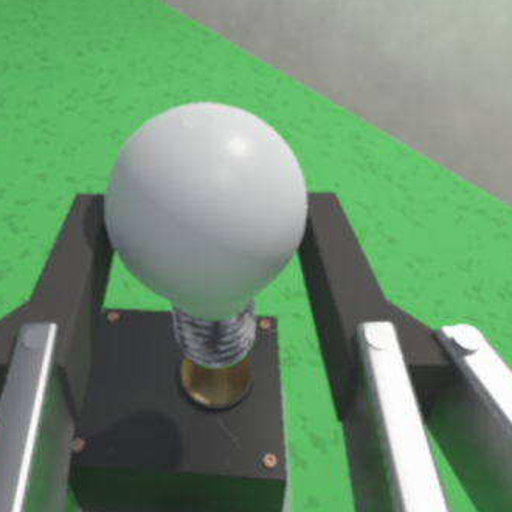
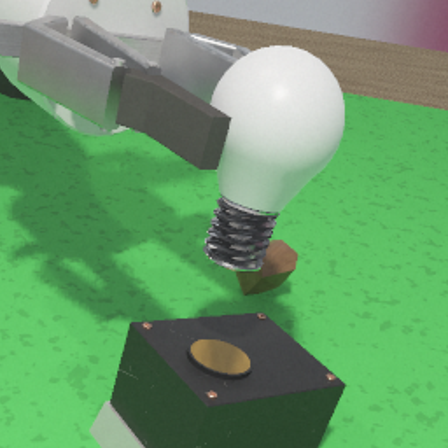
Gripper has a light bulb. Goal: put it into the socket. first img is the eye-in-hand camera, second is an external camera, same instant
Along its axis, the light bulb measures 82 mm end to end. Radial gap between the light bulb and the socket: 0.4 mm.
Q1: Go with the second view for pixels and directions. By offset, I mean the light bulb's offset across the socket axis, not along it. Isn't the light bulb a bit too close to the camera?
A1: No
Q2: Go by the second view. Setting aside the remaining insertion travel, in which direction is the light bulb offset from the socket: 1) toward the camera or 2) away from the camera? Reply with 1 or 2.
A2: 2
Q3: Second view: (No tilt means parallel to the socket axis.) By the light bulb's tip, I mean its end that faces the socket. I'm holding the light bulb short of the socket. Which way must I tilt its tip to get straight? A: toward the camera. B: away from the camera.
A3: B
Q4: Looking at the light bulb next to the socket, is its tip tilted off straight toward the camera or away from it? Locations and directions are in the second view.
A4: Its tip is tilted off toward the camera.
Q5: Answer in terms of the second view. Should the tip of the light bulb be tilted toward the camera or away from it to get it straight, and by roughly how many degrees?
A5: Away from the camera, 2°
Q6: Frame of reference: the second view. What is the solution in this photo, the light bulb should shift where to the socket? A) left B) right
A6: B
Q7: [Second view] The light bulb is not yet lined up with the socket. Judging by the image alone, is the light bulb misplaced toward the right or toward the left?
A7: Toward the left
